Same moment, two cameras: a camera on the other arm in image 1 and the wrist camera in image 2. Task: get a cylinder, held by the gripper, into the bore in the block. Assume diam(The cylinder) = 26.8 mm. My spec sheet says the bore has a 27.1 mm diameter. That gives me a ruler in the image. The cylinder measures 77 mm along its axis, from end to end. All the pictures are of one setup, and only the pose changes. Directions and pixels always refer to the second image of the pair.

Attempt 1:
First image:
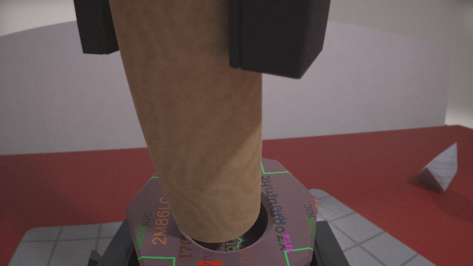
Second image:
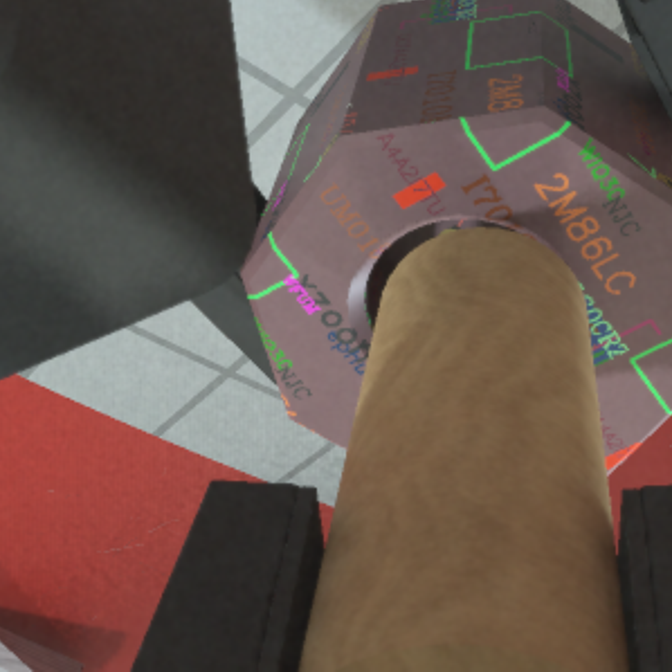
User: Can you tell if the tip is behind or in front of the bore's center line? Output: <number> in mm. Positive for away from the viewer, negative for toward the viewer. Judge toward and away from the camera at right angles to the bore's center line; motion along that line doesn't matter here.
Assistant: -1.2

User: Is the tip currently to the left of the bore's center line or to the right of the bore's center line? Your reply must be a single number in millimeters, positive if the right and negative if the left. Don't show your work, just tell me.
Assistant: 2.4

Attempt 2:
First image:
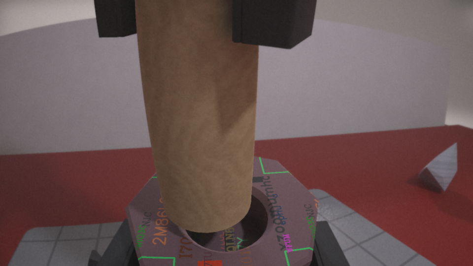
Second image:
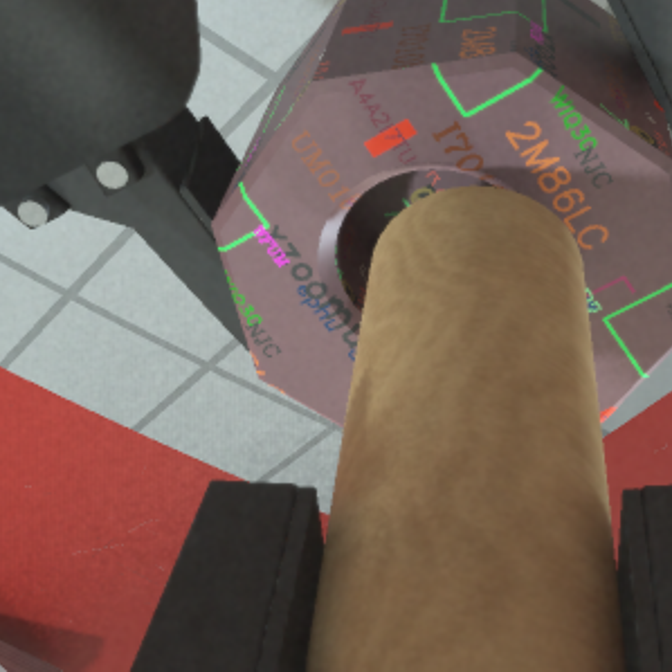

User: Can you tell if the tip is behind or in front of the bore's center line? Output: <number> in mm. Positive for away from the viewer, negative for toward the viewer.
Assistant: -2.2

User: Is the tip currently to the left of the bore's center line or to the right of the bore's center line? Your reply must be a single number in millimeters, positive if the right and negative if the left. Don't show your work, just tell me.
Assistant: 5.3

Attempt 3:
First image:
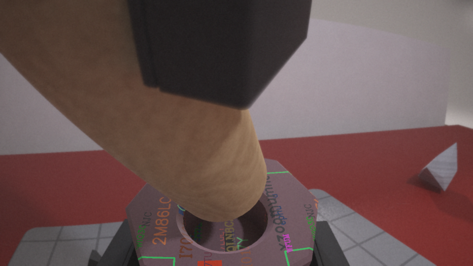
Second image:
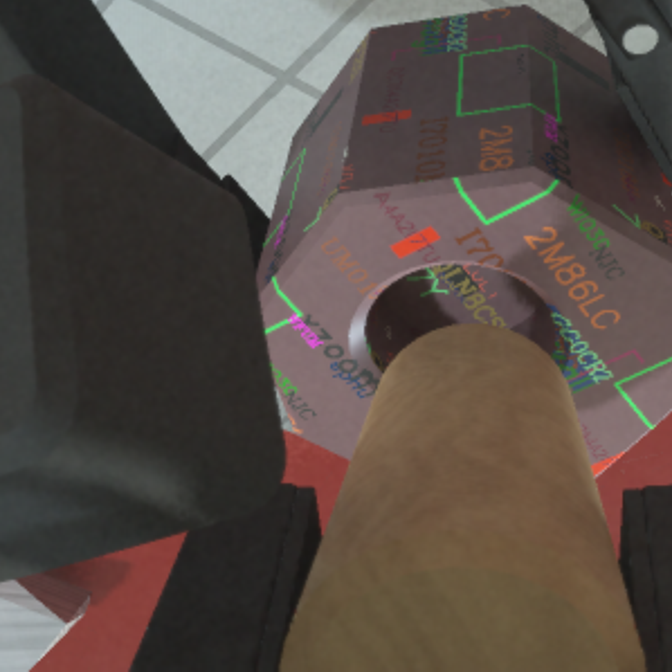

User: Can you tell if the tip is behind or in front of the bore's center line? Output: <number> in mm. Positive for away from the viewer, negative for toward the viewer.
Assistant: 2.1

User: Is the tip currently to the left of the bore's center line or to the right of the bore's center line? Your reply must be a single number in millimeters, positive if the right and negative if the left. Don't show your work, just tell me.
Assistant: 2.2

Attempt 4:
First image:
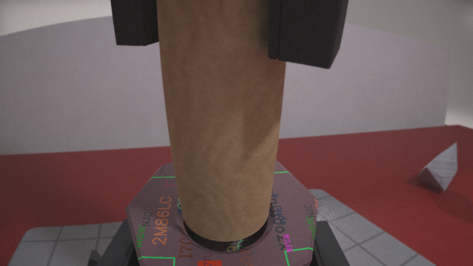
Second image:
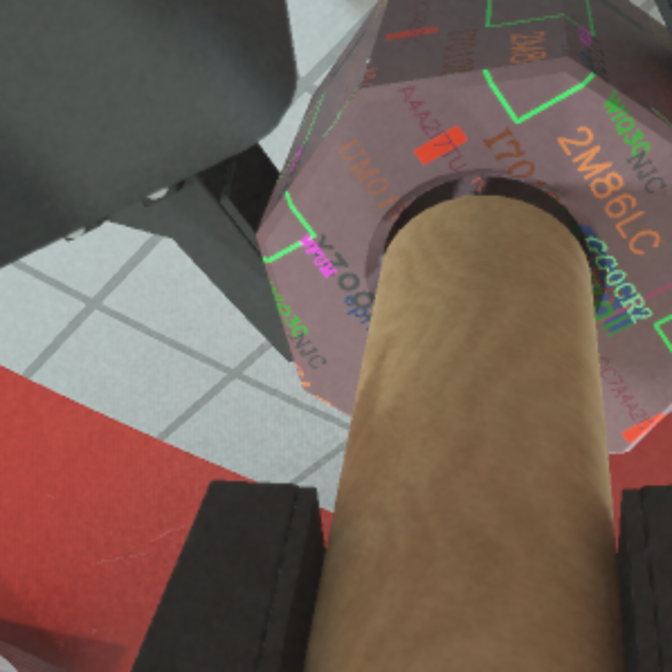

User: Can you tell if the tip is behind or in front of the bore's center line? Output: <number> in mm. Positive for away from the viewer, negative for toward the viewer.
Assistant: 0.0

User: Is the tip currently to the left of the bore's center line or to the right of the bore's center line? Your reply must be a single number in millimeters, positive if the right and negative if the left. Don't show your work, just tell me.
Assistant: 0.0

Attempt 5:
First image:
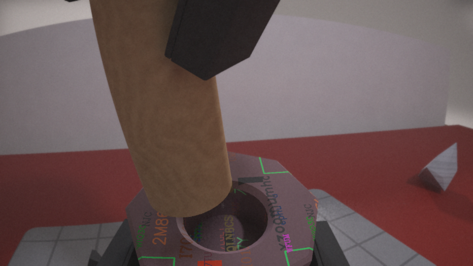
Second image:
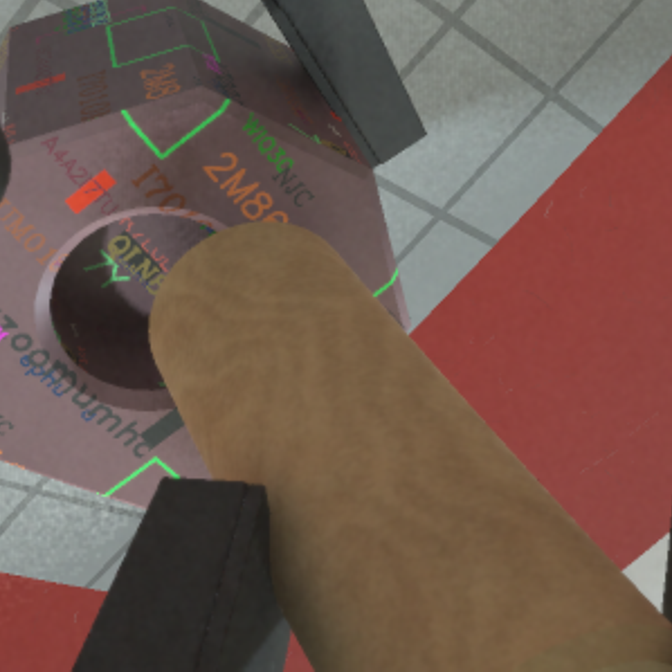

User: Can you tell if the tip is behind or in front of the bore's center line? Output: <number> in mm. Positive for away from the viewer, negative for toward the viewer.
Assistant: -0.2

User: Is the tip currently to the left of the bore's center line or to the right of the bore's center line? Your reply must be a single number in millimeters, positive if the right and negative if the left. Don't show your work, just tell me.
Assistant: 11.8

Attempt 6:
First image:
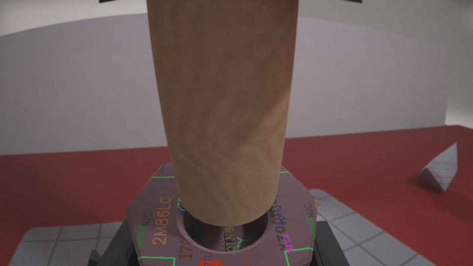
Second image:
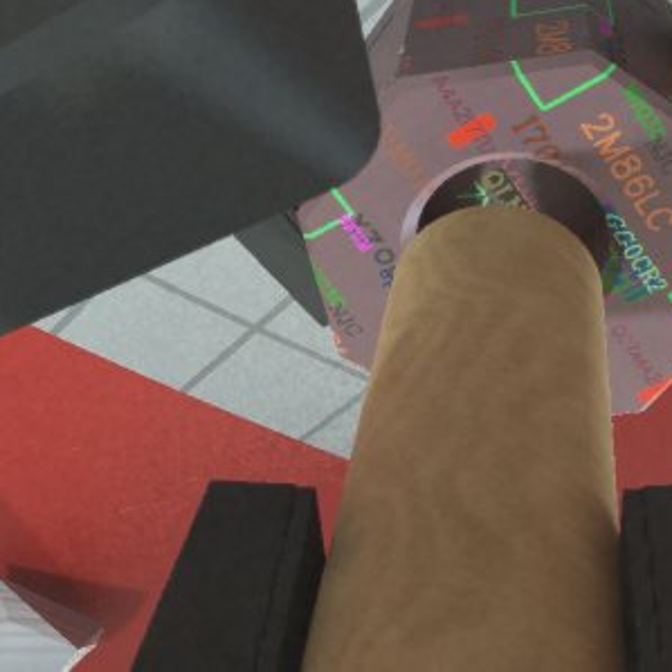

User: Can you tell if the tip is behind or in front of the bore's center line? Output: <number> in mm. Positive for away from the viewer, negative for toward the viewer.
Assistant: -1.8

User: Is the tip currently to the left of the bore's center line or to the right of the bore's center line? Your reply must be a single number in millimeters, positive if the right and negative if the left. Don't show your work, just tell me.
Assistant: -1.9
